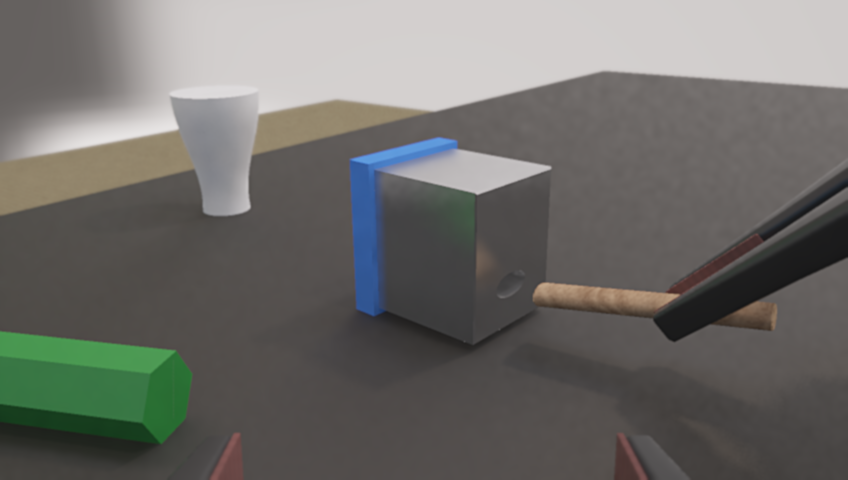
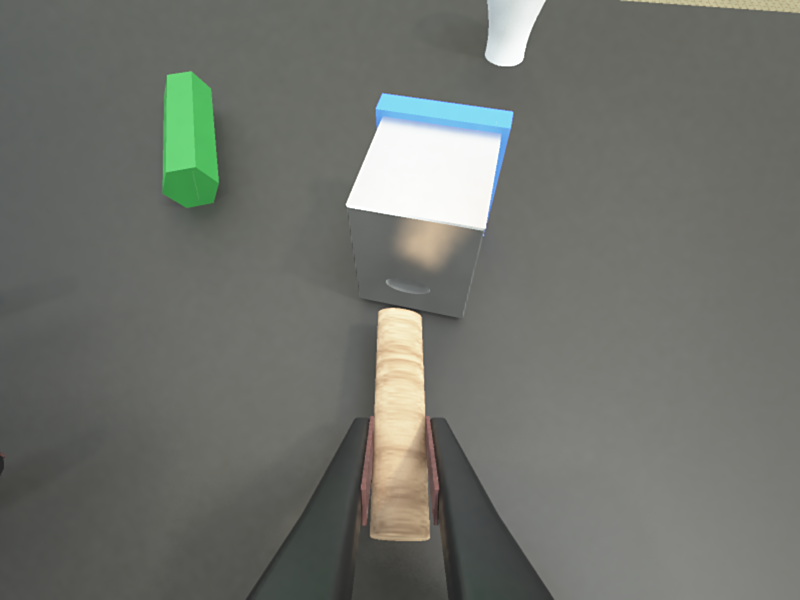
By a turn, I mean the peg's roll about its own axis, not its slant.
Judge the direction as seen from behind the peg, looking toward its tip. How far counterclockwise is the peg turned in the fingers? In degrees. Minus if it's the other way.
-14
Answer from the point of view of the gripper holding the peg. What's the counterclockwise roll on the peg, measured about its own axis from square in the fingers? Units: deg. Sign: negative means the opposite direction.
-14
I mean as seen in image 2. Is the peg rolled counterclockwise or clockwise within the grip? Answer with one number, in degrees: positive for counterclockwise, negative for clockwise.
-14
